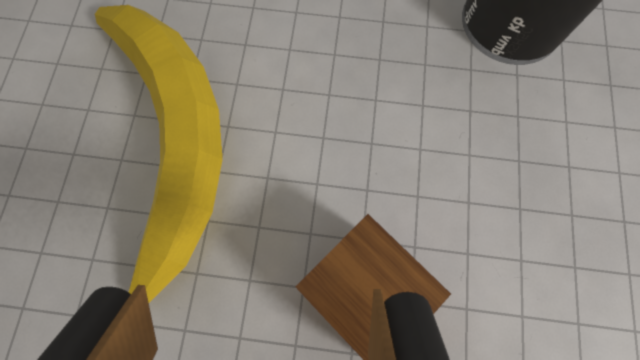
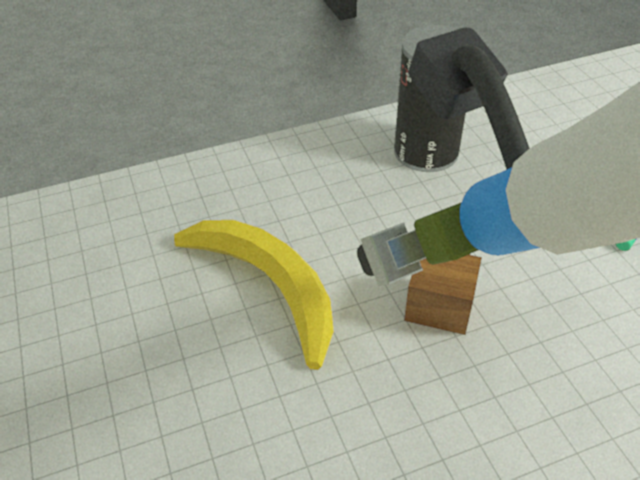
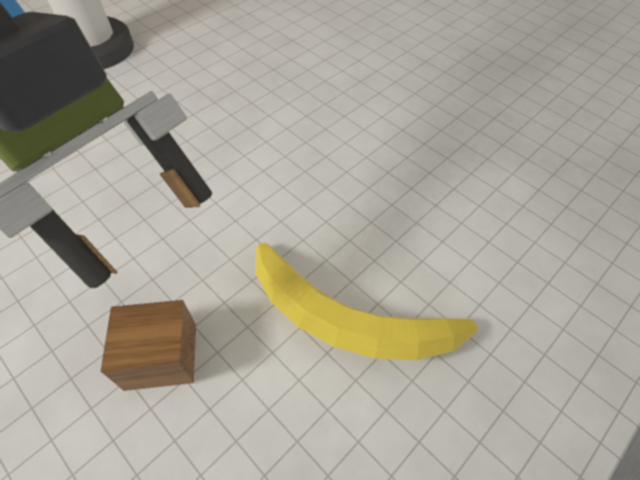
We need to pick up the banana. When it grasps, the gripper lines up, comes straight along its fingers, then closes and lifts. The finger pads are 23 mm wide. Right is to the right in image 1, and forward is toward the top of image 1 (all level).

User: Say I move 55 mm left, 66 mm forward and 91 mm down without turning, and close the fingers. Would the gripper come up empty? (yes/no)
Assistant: no

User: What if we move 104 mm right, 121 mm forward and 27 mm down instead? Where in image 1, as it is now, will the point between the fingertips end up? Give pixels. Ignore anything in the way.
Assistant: (524, 16)

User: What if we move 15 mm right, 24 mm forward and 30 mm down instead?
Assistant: (317, 243)

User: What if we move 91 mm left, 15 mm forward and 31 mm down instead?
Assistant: (21, 270)
